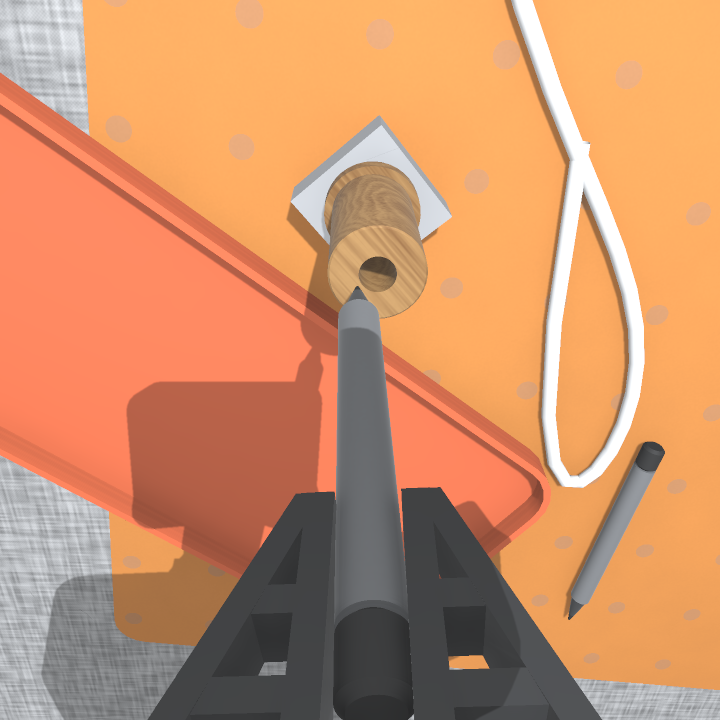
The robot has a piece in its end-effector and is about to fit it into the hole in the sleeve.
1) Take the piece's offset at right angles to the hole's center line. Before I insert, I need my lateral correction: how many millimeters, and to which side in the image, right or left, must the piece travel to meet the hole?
4 mm, right

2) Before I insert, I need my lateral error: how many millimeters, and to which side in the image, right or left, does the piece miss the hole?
4 mm, left

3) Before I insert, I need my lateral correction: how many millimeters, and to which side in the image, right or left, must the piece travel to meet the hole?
4 mm, right
